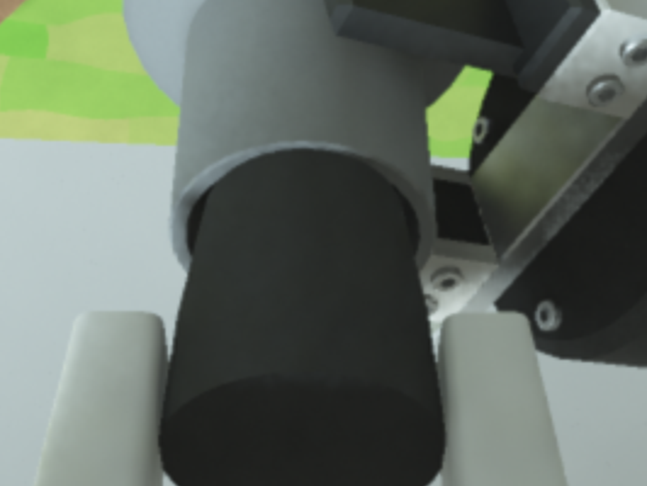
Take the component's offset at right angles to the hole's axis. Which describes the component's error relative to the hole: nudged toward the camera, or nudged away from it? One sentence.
It's nudged toward the camera.
